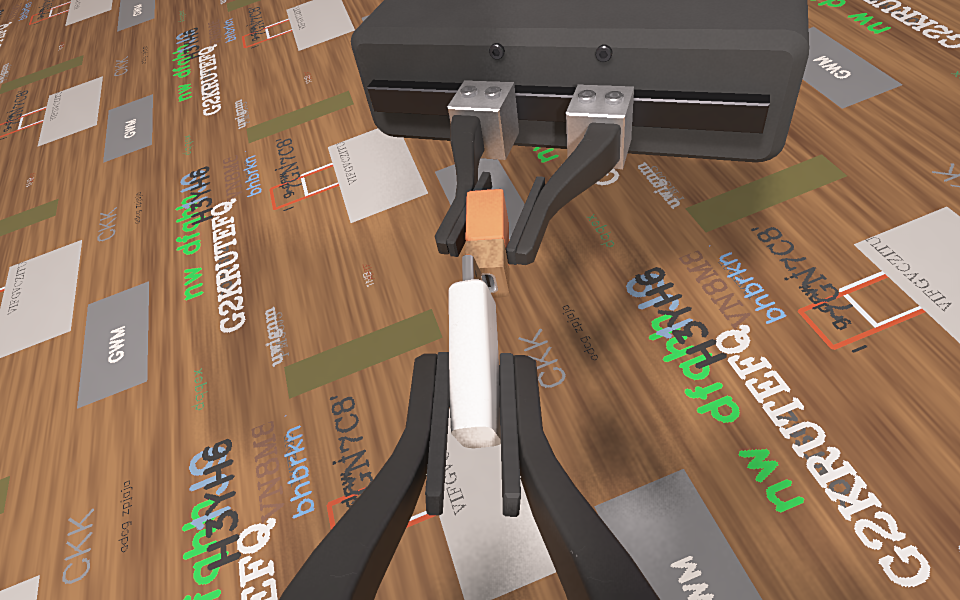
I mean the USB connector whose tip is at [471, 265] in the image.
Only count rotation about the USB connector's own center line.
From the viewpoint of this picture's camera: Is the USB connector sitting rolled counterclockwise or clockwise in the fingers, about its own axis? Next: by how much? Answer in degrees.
Counterclockwise, 15.7°
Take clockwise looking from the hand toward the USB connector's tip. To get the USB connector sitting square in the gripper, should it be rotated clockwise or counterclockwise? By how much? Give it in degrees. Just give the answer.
Clockwise, 15.7°
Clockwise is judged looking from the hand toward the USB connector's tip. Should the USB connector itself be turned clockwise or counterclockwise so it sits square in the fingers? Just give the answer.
Clockwise
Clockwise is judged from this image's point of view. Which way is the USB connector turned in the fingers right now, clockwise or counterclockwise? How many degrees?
Counterclockwise, 15.7°
